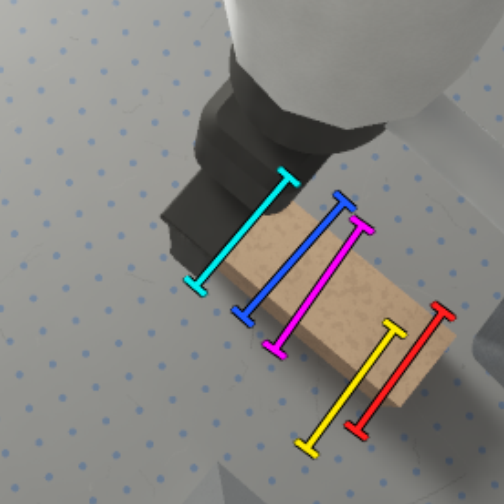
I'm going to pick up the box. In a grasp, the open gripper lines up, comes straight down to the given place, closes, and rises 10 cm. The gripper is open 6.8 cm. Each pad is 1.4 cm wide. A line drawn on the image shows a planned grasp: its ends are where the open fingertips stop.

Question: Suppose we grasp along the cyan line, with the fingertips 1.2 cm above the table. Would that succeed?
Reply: Yes.
